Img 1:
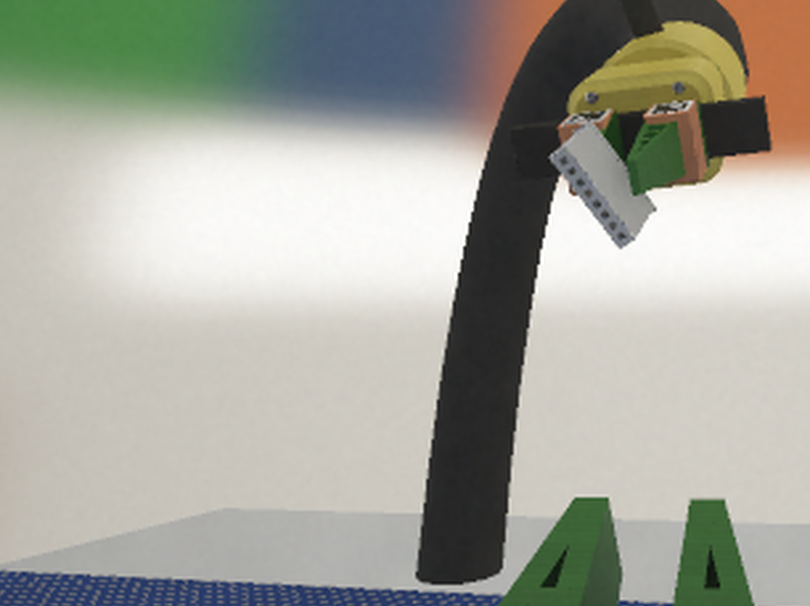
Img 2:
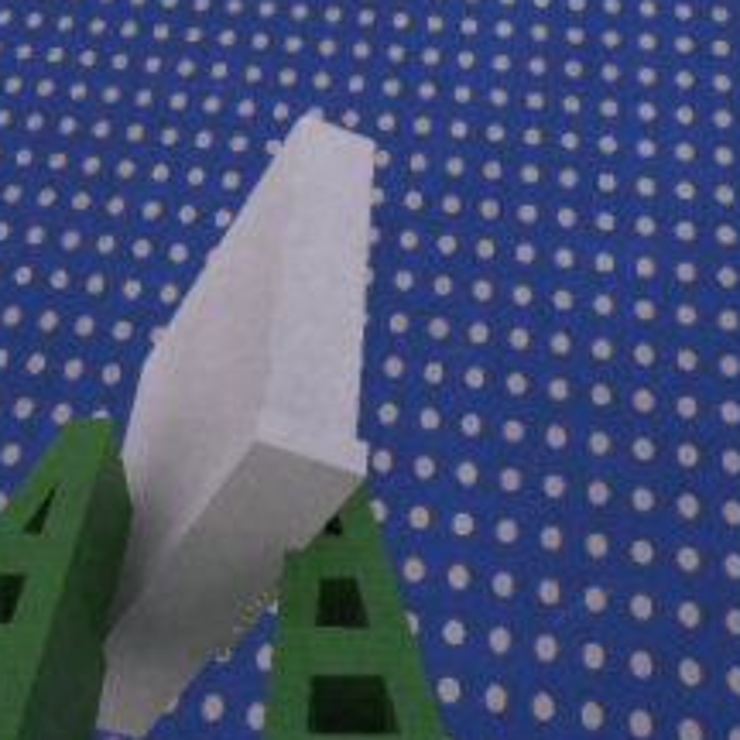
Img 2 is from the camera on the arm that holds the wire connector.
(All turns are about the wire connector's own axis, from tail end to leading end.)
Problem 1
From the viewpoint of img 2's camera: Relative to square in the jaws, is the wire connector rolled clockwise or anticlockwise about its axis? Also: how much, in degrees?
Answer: Clockwise, 28°

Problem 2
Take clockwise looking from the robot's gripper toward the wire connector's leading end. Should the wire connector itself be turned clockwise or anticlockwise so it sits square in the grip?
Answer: Anticlockwise

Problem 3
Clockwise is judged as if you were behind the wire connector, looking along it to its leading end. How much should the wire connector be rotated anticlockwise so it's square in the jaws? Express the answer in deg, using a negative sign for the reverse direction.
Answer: 28

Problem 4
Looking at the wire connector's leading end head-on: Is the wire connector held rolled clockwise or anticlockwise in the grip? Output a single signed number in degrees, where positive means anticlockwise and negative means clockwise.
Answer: 28
